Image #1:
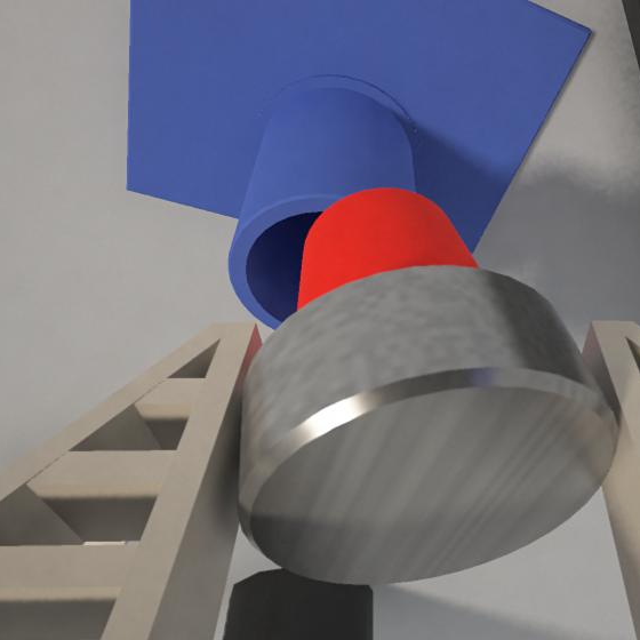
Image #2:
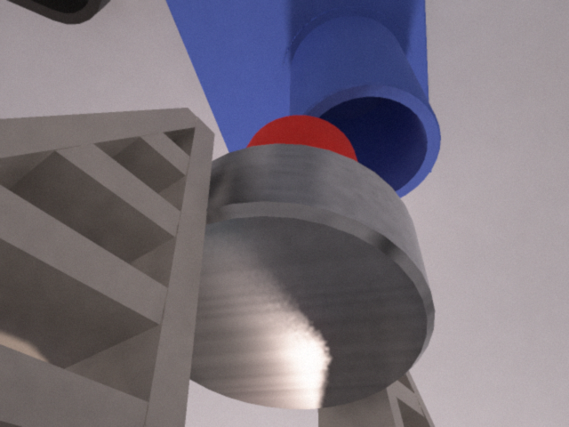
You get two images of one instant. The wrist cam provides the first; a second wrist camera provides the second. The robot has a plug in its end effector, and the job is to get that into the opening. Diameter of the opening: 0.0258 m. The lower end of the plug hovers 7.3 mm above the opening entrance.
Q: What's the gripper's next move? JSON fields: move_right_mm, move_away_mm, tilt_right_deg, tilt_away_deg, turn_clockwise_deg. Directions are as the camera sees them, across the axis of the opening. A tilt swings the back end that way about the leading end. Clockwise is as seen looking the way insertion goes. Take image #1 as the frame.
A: {"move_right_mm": -7.8, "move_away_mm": 10.9, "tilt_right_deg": -7, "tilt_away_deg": 1, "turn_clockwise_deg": 0}
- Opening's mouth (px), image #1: (328, 279)
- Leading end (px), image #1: (381, 256)
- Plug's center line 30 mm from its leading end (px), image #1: (422, 428)
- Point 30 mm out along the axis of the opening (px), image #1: (315, 434)
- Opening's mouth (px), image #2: (363, 154)
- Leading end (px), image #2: (299, 168)
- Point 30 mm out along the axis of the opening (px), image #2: (387, 263)
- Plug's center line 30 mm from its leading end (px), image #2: (285, 278)
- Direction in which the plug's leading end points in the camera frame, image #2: [0.10, -0.59, 0.81]
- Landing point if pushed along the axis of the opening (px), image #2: (299, 147)
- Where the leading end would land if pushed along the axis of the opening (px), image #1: (381, 226)
